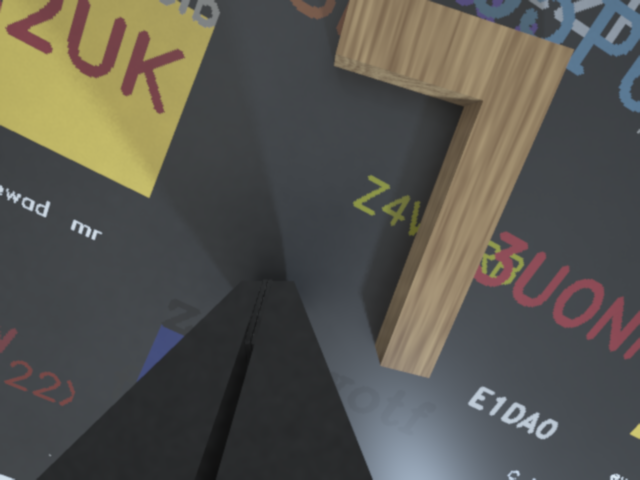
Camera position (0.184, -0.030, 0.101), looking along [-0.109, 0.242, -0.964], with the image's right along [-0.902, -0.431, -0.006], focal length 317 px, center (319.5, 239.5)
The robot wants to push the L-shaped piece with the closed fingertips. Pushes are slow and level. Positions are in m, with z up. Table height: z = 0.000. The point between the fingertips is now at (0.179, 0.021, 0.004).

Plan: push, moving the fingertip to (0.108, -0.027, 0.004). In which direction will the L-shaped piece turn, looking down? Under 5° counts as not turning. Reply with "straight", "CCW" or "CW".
CCW

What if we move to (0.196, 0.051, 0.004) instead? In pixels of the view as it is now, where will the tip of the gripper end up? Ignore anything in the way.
(192, 350)

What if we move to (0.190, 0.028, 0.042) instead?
(187, 381)
